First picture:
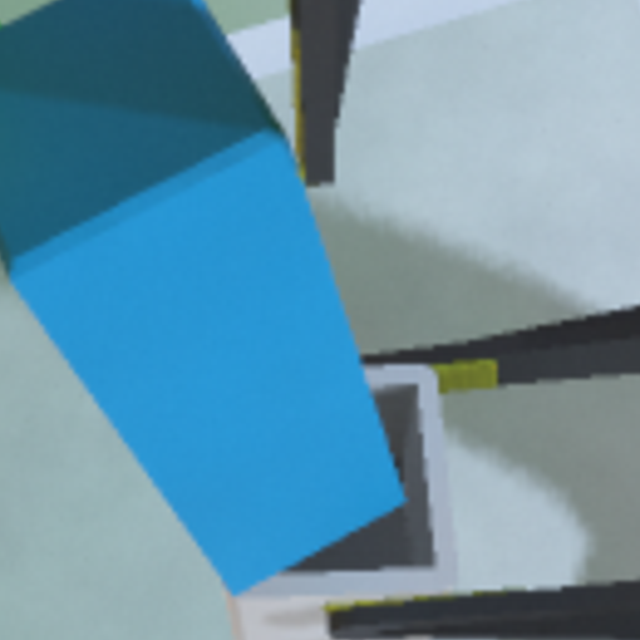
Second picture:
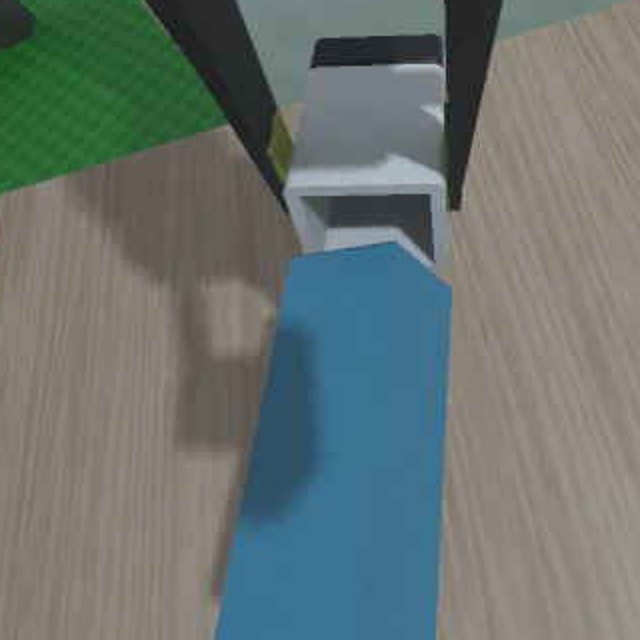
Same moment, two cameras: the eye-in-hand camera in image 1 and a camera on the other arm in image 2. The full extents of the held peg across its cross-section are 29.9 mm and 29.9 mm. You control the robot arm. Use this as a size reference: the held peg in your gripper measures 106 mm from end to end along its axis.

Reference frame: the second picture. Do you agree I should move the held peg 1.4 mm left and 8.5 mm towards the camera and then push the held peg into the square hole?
No. Swing the held peg's tail end 2 degrees right and 10 degrees towards the camera, pivoting on its tip. Roll it 24 degrees clockwise, as seen from its tail end. Then make that move, and guide it straight in.
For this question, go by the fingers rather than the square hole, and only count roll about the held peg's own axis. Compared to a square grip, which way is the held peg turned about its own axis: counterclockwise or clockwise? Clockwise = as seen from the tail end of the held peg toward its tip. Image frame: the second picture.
counterclockwise
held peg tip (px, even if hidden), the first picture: (279, 469)
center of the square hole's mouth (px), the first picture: (333, 476)
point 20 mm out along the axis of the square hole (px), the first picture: (335, 437)
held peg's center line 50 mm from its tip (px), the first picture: (211, 333)
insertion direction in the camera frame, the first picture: [0.03, 0.52, 0.85]
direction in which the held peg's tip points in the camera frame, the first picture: [0.20, 0.56, 0.80]
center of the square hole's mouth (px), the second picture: (371, 233)
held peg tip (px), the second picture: (374, 270)
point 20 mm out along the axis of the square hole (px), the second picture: (365, 305)
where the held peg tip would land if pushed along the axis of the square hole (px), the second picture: (375, 252)
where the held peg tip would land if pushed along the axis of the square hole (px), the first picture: (280, 479)
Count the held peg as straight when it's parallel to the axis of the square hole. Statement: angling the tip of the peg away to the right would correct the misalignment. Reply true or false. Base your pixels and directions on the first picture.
false
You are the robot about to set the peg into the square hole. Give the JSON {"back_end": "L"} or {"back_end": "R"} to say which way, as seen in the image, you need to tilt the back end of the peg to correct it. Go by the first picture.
{"back_end": "R"}
